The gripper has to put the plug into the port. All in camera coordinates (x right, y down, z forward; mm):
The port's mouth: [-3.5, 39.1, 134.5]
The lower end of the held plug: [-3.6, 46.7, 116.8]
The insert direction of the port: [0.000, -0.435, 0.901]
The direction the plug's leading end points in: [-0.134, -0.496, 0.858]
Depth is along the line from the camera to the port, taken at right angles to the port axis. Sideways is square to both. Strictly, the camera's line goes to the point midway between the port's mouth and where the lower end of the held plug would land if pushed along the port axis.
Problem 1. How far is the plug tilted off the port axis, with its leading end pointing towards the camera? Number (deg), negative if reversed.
4
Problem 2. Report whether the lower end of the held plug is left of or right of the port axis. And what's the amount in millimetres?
left, 0.1 mm
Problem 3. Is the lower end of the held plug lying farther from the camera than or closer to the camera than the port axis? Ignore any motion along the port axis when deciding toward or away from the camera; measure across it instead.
closer
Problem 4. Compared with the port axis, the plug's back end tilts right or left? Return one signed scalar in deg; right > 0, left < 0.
8
